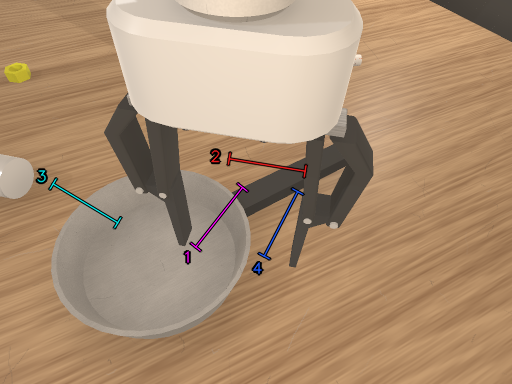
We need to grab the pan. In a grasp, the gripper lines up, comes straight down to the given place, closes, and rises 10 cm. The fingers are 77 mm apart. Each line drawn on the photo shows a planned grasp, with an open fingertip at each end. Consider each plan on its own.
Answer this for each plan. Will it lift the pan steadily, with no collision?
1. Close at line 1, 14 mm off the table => No
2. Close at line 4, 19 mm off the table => No
